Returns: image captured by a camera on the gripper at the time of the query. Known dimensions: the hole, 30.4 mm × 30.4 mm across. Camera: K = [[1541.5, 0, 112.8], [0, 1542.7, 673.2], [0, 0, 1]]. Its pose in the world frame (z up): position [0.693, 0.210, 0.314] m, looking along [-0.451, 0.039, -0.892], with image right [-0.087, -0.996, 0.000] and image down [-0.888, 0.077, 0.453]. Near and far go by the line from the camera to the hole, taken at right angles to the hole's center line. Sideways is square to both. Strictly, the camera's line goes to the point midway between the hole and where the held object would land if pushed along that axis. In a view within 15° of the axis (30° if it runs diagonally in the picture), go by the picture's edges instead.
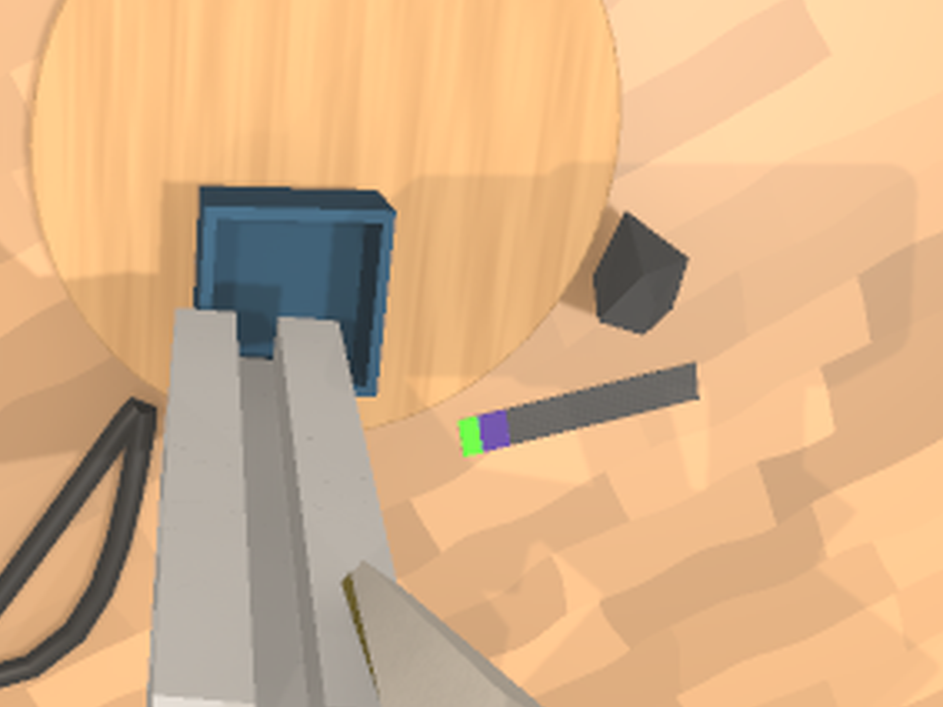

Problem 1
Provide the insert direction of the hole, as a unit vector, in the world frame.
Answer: [0.00, 0.00, -1.00]
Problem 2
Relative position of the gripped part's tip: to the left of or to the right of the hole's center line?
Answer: Left
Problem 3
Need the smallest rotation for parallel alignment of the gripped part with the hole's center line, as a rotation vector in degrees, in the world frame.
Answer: [3, 4, 0]
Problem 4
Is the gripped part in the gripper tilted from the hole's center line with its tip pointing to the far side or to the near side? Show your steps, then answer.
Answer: If it were straight, the gripped part would be seen about 17° from end-on
It's seen about 21° from end-on
Its rear end leans 21 - 17 = 4° to the far side, so its tip points to the near side
Final answer: Near side
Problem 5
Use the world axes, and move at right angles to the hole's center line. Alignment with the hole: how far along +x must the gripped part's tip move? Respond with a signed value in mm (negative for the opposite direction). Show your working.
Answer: Move right ≈ 13.2 mm, along [0.28, -0.96, 0.00]
Move to the far side ≈ -11.6 mm, along [-0.96, -0.28, 0.00]
x: 13.2 × 0.28 + -11.6 × -0.96 = 14.8 mm
Final answer: 14.8
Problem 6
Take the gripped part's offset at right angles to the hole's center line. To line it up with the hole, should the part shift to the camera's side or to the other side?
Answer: the camera's side
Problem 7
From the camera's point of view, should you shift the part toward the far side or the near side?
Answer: The near side
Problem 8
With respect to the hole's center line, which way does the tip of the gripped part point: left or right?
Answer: Right
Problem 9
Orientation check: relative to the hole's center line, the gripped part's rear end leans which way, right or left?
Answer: Left
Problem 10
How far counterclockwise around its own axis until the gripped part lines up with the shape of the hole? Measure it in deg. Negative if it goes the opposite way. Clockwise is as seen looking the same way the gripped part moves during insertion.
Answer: 3
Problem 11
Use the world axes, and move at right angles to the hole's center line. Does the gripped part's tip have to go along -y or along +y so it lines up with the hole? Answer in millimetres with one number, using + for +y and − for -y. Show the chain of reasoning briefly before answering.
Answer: Move right ≈ 13.2 mm, along [0.28, -0.96, 0.00]
Move to the far side ≈ -11.6 mm, along [-0.96, -0.28, 0.00]
y: 13.2 × -0.96 + -11.6 × -0.28 = -9.4 mm
Final answer: -9.4
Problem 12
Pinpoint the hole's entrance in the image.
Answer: (293, 304)
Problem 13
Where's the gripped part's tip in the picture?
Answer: (247, 391)
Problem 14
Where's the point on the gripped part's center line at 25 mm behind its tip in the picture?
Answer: (250, 443)
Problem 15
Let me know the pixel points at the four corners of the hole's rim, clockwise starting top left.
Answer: (216, 218), (383, 223), (366, 386), (207, 382)
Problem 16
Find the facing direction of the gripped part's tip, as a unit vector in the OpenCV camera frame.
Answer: [0.05, -0.52, 0.85]
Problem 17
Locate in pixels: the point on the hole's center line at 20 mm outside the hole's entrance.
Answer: (305, 332)
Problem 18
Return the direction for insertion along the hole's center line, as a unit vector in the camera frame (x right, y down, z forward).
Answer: [0.00, -0.45, 0.89]
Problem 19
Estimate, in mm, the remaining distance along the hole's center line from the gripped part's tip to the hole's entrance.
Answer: Hard to tell when looking along the axis: roughly 0 to 8 mm. A side view would settle it.
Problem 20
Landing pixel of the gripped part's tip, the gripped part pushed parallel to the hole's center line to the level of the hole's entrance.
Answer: (246, 386)
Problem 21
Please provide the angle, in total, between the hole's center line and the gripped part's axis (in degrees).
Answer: 5°
